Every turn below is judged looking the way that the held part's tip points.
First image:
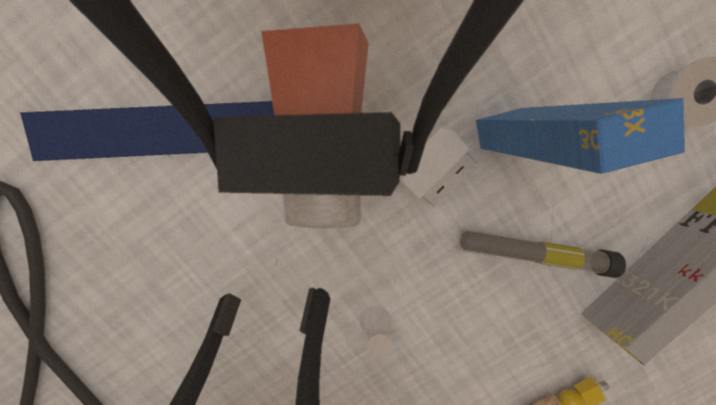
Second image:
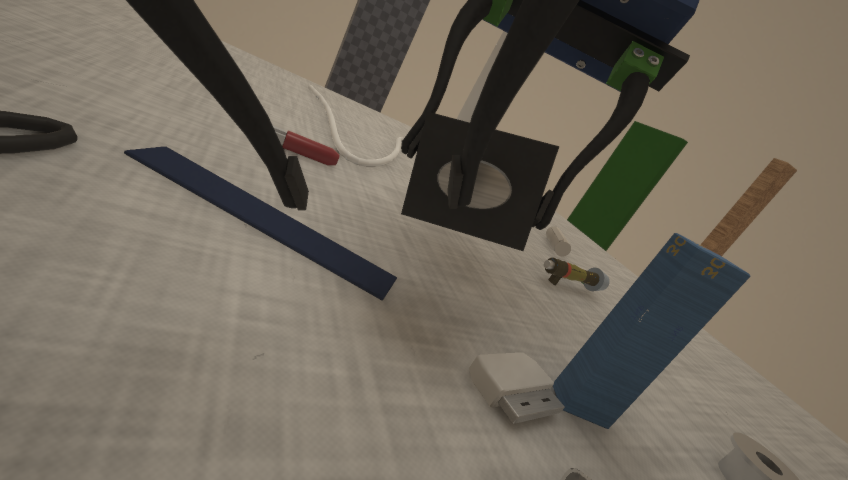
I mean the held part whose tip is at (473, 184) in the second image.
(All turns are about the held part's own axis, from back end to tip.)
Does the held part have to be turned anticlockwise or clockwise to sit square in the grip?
Anticlockwise
